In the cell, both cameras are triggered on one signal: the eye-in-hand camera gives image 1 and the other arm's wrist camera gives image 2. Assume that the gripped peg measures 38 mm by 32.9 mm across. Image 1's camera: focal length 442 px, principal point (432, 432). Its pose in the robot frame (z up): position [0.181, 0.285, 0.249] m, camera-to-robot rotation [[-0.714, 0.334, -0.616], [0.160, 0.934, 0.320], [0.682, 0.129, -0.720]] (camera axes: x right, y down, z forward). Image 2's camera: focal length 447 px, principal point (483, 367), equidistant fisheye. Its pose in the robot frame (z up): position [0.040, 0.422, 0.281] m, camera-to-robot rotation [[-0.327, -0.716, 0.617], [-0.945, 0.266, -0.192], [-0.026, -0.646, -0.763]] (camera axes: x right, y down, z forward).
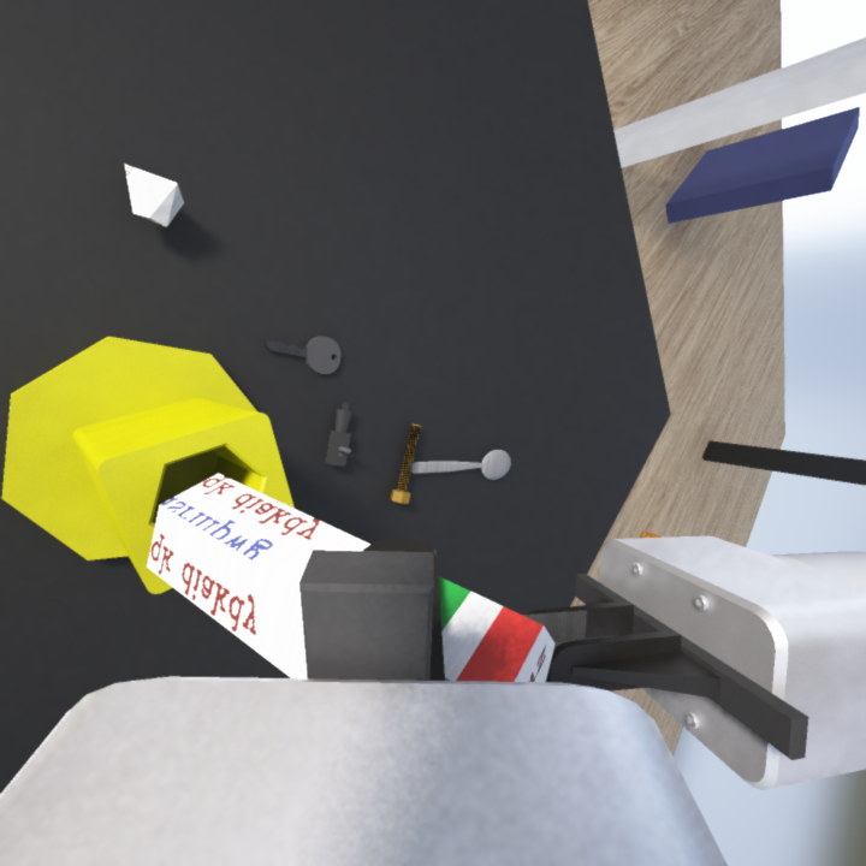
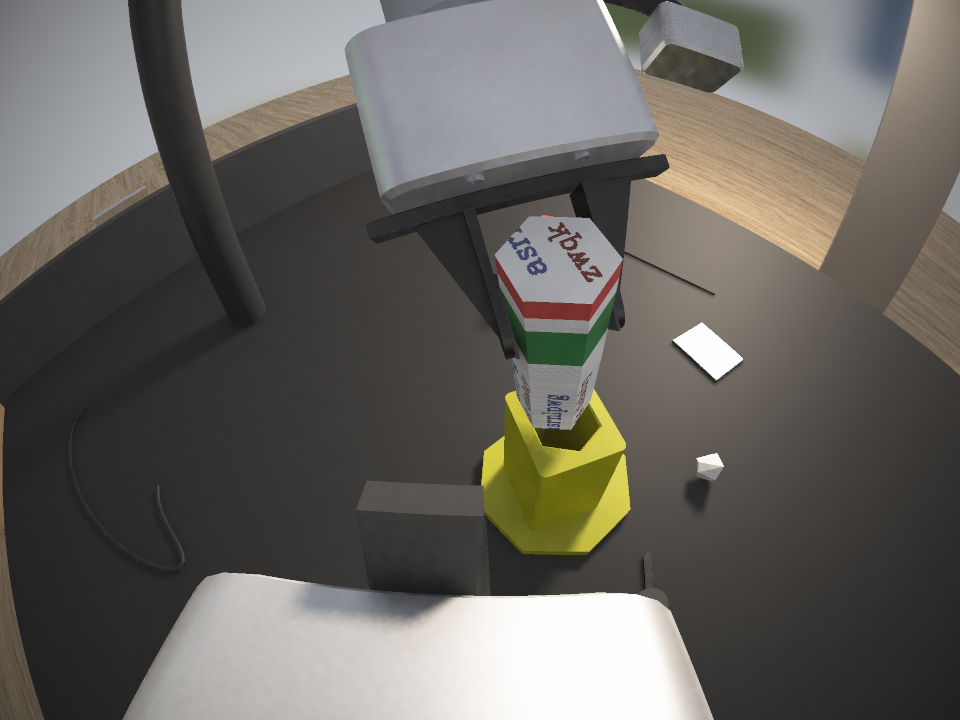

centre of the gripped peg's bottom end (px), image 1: (206, 529)
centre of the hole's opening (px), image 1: (212, 498)
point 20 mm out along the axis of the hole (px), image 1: (232, 513)
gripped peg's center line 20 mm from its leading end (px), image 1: (243, 552)
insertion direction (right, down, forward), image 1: [-0.68, -0.13, 0.72]
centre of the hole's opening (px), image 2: (564, 420)
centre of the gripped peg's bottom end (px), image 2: (553, 398)
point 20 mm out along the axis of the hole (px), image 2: (569, 398)
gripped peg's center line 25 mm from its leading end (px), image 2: (554, 377)
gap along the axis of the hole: 13 mm
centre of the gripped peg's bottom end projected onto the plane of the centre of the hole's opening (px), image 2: (551, 412)
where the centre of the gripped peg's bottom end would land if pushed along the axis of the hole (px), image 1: (194, 519)

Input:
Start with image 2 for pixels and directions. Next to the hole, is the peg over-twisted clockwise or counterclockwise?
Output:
counterclockwise

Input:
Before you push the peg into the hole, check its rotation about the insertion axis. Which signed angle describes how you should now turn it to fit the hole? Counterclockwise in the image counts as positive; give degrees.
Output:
-4°

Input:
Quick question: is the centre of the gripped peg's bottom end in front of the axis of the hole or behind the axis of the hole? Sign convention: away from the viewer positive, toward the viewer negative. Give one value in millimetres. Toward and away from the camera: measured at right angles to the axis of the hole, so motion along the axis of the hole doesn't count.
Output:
+4

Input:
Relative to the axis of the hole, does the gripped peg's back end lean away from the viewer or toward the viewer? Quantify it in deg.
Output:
15 deg toward

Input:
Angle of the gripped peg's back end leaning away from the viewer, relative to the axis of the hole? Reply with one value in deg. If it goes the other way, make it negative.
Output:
-15

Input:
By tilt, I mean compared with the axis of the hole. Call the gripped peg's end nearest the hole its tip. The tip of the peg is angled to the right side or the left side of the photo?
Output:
It is angled to the right side.

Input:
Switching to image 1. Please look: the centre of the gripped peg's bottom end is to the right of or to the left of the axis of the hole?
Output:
left

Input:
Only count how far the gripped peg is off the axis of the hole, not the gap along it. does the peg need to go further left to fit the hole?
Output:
no

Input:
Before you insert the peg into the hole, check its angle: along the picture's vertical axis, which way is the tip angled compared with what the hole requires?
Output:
Up

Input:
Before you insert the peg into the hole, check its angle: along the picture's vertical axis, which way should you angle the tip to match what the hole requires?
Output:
Down
